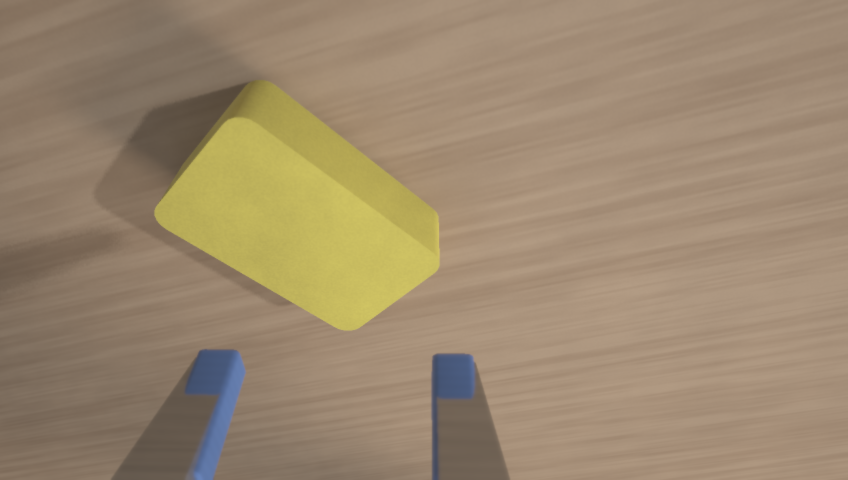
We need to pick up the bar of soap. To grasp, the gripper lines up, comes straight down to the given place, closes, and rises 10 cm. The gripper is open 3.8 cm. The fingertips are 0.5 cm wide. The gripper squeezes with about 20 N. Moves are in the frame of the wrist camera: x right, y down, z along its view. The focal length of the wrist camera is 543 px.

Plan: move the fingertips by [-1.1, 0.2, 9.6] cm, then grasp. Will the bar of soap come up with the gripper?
No
